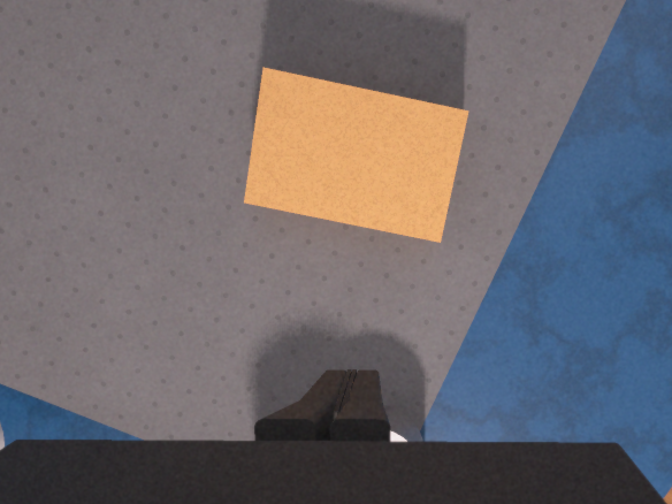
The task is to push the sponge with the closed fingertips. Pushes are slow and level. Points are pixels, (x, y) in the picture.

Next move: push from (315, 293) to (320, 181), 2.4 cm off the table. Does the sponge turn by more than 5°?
Yes.
